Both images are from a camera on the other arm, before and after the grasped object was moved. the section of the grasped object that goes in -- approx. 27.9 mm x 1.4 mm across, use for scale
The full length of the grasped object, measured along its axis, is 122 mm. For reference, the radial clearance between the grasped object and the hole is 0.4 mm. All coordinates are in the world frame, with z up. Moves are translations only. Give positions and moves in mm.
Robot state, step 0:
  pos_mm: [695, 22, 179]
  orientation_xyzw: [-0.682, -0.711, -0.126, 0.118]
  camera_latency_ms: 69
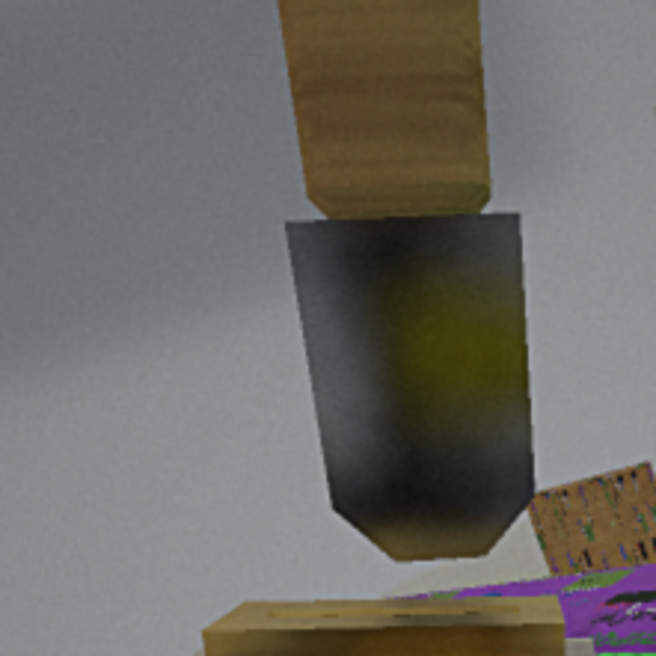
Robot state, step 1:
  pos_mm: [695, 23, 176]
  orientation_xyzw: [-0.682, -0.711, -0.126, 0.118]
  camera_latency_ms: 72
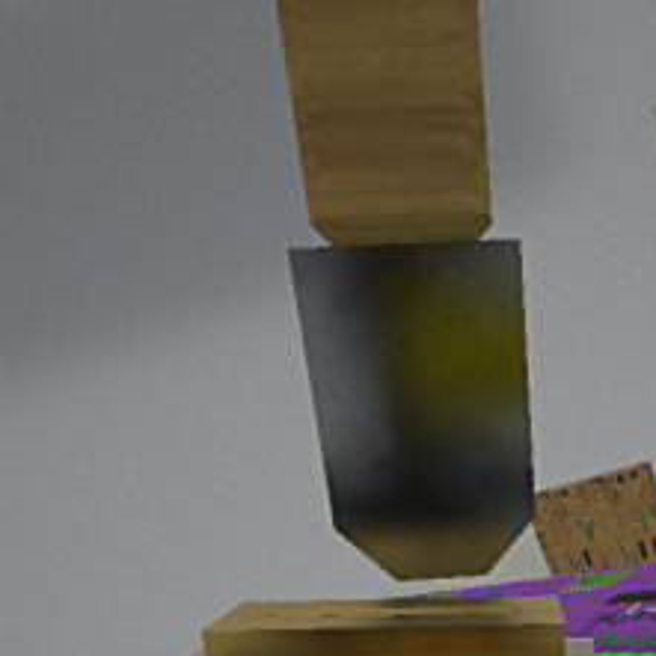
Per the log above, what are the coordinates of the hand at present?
[695, 23, 176]
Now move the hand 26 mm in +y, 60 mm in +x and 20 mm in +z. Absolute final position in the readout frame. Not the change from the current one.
[755, 49, 196]
